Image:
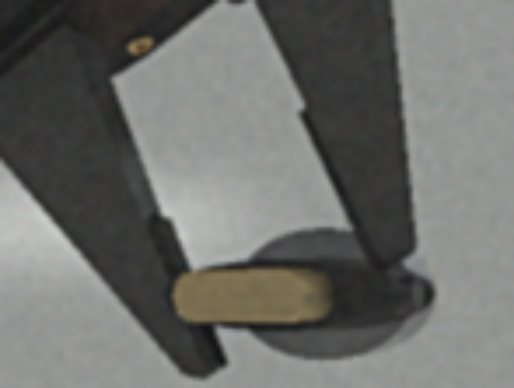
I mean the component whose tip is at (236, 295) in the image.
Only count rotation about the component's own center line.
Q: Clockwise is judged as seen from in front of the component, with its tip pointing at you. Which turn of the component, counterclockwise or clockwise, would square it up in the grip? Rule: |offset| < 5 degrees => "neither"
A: Counterclockwise
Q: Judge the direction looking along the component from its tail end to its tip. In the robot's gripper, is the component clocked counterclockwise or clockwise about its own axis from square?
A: Counterclockwise
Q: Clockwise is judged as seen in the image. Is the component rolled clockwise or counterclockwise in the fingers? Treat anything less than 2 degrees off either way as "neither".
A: Clockwise
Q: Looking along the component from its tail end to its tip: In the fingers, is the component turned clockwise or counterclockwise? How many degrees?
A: 29 degrees counterclockwise
